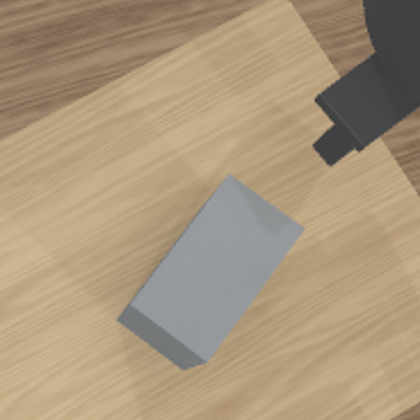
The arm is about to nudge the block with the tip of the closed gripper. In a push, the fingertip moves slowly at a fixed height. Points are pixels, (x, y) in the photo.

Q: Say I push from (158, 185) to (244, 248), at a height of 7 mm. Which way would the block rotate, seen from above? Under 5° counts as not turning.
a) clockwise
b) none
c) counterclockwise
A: a
